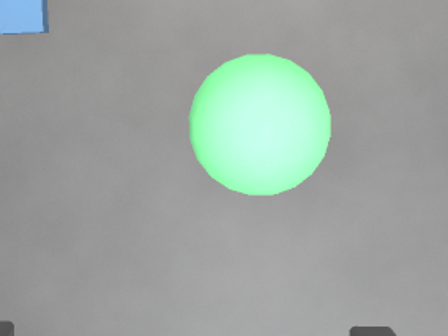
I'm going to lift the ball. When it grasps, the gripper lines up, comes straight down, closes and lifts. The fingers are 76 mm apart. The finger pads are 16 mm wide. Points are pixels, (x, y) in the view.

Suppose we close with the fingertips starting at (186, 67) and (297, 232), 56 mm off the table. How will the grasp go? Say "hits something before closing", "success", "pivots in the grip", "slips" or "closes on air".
slips
